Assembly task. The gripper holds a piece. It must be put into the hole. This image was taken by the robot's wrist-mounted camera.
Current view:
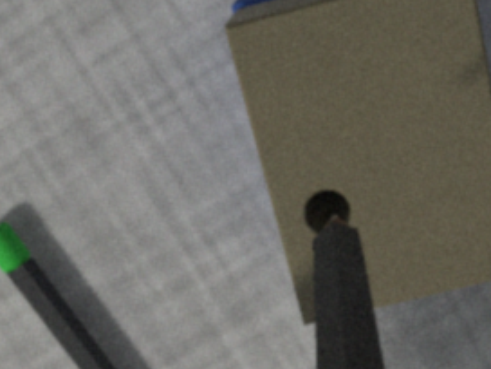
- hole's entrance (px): (327, 213)
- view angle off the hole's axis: 14°
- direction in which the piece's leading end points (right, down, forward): [0.00, -0.39, 0.92]
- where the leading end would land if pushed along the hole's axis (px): (332, 190)
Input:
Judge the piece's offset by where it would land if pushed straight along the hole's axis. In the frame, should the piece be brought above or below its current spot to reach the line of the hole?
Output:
Below
